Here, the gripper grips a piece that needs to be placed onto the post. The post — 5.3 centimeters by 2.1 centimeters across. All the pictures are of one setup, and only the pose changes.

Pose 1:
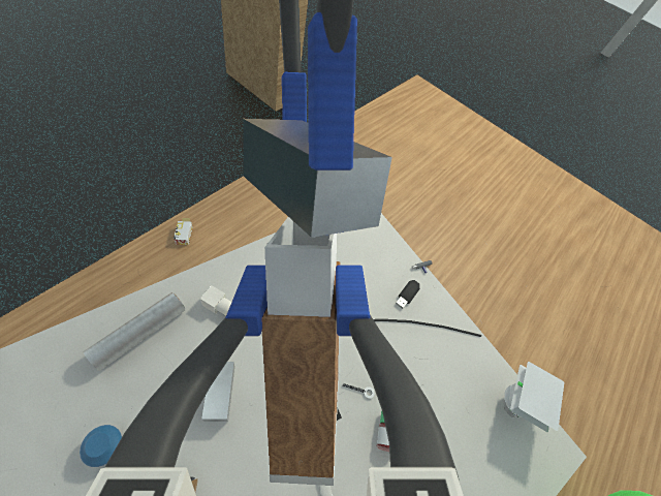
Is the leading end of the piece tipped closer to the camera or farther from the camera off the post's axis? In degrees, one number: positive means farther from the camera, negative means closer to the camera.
11

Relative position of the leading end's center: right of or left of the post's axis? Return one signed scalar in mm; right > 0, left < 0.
-1.5

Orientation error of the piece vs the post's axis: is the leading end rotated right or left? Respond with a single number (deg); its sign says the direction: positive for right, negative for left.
-5

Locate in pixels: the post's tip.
(307, 227)

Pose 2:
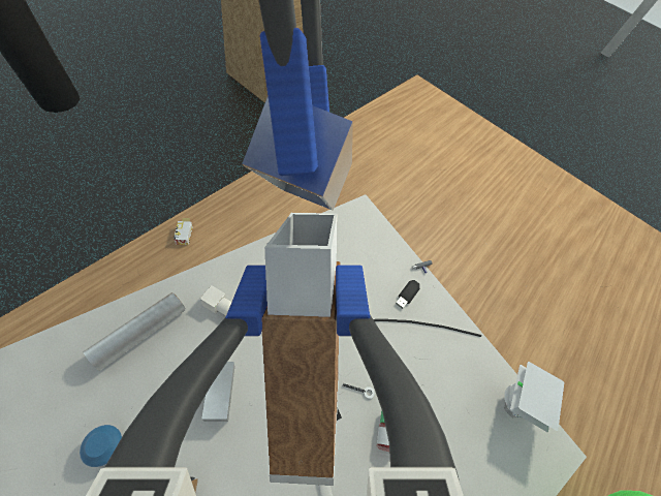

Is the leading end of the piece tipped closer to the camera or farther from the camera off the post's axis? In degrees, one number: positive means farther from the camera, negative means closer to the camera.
-12

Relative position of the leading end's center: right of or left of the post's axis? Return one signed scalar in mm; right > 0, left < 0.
-3.5

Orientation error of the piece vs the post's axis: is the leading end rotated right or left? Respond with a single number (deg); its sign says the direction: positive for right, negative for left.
-22

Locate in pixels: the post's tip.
(307, 227)

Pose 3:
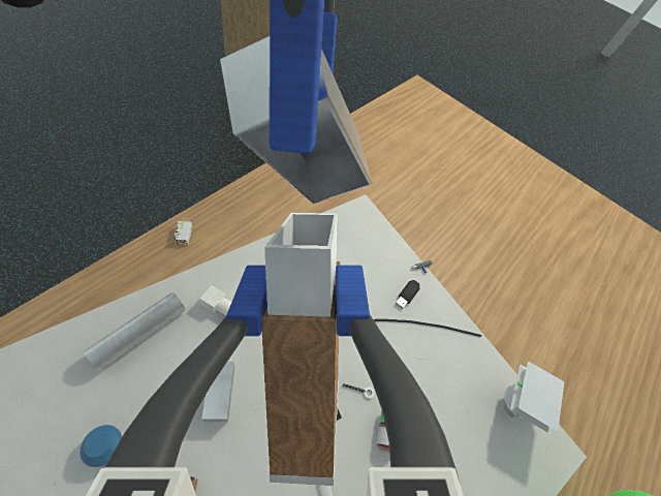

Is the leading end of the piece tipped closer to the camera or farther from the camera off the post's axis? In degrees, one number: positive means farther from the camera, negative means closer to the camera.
-33

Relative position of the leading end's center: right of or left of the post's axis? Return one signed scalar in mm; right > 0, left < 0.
3.9

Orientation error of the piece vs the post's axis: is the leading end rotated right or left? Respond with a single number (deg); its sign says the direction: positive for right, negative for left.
12

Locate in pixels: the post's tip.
(307, 227)

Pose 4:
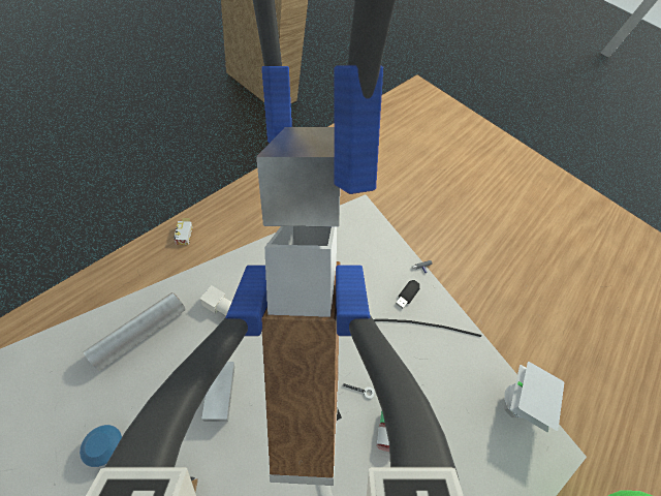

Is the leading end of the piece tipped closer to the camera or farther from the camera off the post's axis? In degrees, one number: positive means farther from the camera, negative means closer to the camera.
10

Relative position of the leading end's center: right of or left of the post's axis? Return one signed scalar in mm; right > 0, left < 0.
0.7

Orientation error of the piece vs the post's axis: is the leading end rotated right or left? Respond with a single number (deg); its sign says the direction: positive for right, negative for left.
1

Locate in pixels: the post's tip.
(307, 227)

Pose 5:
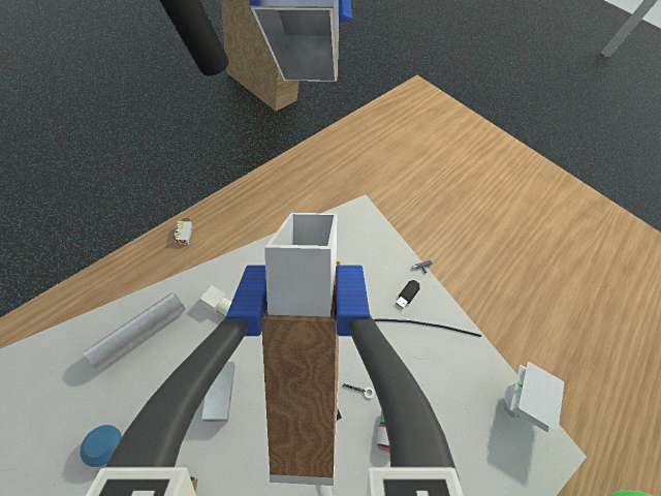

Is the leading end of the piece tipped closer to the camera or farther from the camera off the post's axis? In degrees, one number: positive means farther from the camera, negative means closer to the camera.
-12

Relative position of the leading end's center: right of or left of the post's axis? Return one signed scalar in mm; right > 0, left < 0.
-1.0

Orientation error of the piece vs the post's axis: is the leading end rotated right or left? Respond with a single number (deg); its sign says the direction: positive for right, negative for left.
-2

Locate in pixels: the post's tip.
(307, 227)

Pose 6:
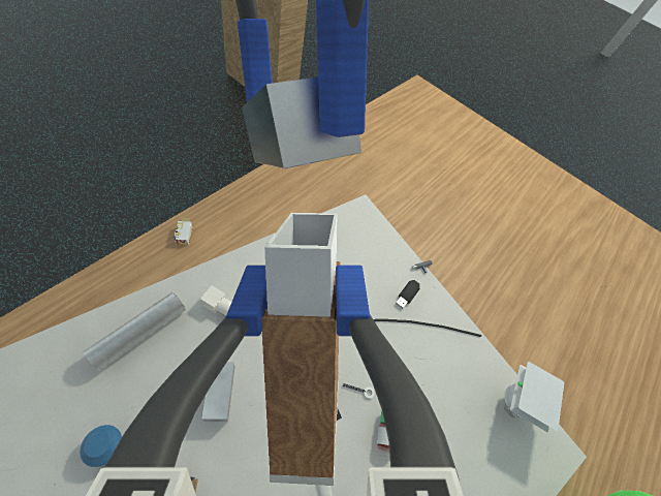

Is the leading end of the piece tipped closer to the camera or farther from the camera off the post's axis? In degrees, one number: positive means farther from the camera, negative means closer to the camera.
1

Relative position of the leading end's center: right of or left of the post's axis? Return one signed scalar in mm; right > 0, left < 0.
-2.9

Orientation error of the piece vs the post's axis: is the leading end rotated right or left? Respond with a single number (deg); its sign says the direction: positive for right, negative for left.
10

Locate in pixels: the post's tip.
(307, 227)

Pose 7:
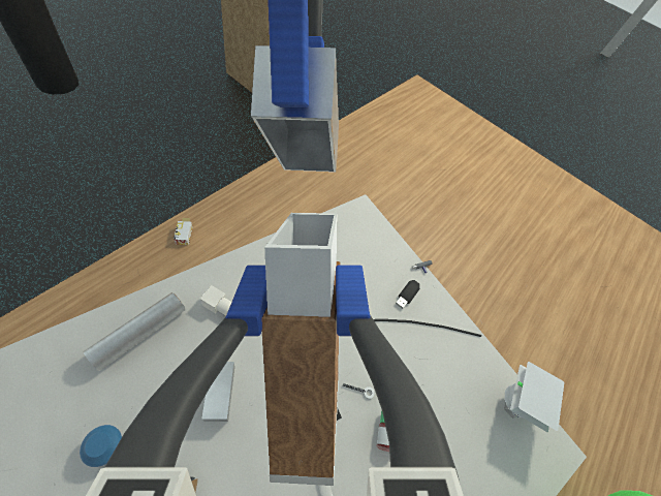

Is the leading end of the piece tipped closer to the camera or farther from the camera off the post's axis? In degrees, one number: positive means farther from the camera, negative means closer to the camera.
-21

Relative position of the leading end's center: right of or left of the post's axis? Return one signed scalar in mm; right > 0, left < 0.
-1.6

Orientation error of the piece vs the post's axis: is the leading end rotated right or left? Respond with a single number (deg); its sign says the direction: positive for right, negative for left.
-4

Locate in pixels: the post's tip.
(307, 227)

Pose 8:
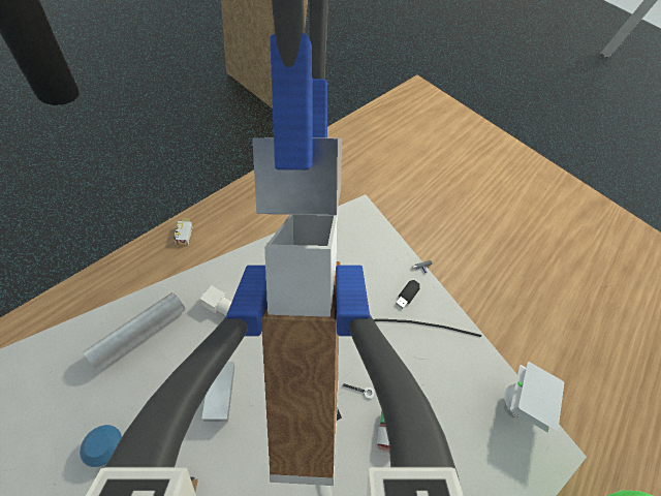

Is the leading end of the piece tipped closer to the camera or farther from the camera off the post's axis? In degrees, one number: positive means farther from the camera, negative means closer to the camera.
0

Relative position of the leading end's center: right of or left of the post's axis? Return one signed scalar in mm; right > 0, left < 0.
0.0

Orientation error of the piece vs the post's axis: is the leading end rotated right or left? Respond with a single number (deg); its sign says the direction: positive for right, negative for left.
0

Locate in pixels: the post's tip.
(307, 227)
